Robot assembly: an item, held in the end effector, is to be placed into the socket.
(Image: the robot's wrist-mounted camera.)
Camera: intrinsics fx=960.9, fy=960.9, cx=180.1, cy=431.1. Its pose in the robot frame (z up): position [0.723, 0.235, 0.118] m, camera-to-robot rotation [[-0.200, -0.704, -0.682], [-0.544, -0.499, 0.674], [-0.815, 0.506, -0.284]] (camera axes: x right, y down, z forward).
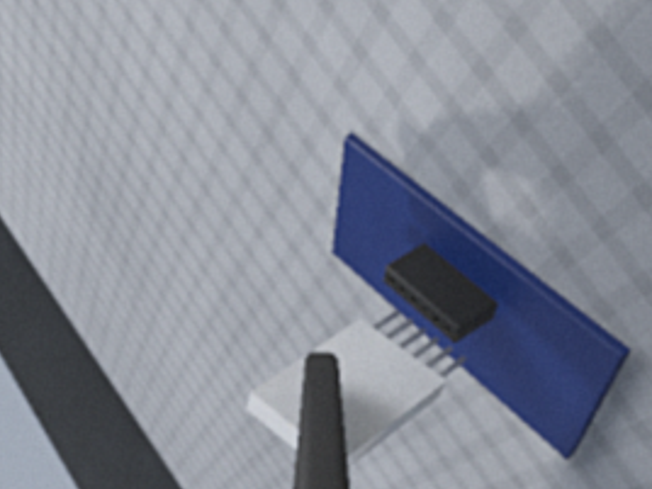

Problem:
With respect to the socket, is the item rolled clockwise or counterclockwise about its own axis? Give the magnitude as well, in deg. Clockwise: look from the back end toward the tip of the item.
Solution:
0 deg
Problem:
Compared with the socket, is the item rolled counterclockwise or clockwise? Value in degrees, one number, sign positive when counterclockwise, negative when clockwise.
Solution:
0
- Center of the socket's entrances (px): (418, 304)
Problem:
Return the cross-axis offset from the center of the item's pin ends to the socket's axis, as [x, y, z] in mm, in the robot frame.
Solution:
[1.0, 5.8, 0.0]
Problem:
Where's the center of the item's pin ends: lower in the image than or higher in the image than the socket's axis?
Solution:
Lower
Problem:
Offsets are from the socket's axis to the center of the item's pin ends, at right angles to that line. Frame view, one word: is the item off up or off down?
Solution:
down
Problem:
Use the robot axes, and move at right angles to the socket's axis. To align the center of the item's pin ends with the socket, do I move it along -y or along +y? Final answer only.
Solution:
+y
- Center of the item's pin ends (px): (430, 335)
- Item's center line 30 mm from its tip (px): (300, 428)
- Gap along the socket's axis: 0.0032 m
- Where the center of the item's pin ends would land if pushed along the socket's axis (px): (445, 325)
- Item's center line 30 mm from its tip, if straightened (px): (275, 434)
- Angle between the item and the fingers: 43 deg
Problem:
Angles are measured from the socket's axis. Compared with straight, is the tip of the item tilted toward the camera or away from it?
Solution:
The tip is tilted 13° away from the camera.
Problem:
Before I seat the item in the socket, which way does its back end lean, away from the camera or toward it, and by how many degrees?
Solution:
Toward the camera, by 13 degrees.
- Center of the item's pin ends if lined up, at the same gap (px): (403, 314)
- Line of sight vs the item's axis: 45 deg
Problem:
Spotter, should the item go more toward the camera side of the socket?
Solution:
No
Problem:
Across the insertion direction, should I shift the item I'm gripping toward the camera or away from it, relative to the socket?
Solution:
I should shift it away from the camera.
